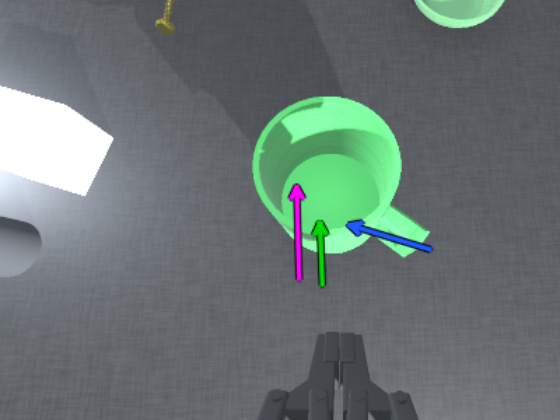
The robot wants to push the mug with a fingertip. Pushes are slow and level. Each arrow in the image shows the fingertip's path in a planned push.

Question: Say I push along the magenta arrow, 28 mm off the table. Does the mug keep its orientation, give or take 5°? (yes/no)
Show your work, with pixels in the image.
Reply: The push goes from (299, 278) to (296, 186).
In the image, it goes mostly up.
The center of mass is at (336, 192).
The push's line passes left of the center of mass.
Pushing up, left of the center of mass, turns it clockwise.
Answer: no
